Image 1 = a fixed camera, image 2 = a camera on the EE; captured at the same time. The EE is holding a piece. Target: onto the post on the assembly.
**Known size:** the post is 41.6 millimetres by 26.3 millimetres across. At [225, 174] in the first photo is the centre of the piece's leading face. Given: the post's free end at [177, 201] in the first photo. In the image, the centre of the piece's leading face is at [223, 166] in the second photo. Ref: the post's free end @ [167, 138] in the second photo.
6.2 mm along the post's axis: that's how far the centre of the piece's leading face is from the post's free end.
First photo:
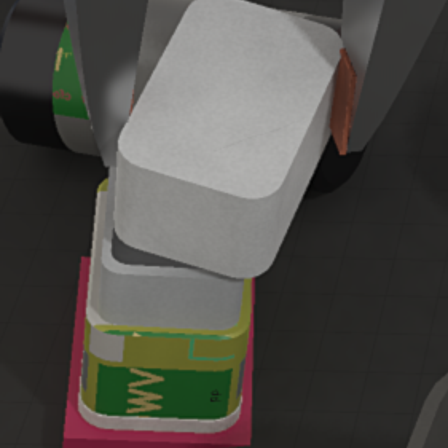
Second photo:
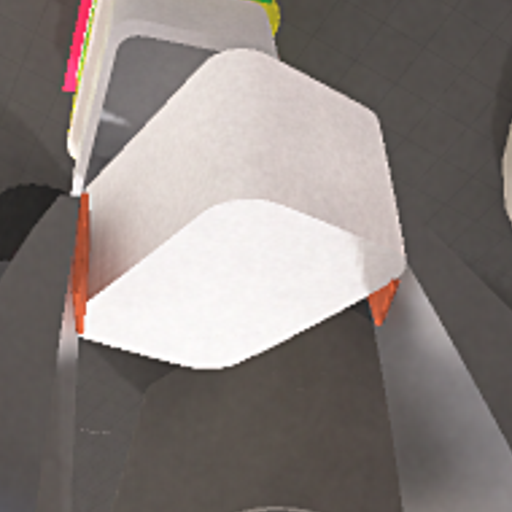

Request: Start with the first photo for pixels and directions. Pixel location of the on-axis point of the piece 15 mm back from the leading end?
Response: [230, 124]
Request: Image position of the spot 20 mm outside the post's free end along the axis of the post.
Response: [185, 122]
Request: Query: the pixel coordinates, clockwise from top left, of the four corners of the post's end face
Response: [113, 126], [249, 135], [245, 280], [100, 272]
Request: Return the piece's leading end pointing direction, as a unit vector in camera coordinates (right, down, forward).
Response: [-0.22, 0.67, 0.71]
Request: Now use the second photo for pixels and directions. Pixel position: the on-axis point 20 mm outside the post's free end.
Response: [168, 231]
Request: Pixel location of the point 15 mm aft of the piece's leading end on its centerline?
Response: [223, 249]
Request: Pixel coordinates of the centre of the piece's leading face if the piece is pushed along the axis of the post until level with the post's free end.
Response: [220, 140]
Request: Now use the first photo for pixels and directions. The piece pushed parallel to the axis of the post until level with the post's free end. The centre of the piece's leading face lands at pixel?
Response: [223, 198]
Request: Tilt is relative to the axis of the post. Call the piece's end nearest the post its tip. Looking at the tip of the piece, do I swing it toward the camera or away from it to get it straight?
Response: Toward
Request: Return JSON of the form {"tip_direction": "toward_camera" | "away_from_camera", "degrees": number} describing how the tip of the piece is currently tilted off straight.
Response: {"tip_direction": "away_from_camera", "degrees": 9}
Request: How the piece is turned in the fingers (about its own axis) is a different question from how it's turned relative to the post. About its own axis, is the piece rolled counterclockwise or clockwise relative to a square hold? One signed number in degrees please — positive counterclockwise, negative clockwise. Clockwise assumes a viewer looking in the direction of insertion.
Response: -30
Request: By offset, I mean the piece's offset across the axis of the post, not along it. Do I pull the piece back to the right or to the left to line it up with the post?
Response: left
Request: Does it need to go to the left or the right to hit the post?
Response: left
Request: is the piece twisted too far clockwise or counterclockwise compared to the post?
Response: clockwise
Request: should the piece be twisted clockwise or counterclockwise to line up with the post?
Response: counterclockwise
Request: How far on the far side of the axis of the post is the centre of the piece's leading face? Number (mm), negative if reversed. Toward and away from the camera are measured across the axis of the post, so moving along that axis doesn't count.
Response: +1.9
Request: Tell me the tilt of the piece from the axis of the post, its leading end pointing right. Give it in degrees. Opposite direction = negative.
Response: 0
